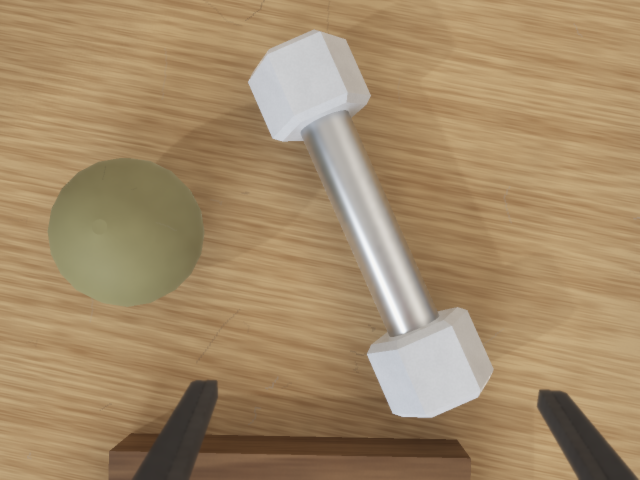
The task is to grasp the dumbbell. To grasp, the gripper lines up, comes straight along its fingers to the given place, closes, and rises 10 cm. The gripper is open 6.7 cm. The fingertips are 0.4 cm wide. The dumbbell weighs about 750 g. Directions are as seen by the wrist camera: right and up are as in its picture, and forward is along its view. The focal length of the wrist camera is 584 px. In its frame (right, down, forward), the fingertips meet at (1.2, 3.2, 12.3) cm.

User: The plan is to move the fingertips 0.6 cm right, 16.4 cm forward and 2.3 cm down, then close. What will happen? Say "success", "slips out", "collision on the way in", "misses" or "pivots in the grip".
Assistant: collision on the way in

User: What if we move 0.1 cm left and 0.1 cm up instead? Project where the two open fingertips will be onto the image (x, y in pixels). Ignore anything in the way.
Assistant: (213, 381) and (532, 390)
